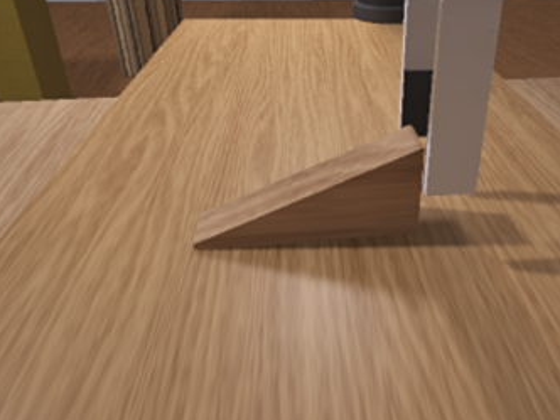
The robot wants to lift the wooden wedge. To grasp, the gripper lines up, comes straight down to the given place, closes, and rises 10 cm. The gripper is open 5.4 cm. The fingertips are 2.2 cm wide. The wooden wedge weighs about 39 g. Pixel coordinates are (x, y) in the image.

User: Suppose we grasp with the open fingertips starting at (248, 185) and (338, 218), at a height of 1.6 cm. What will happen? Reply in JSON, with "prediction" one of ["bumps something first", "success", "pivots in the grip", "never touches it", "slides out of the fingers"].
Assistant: {"prediction": "bumps something first"}
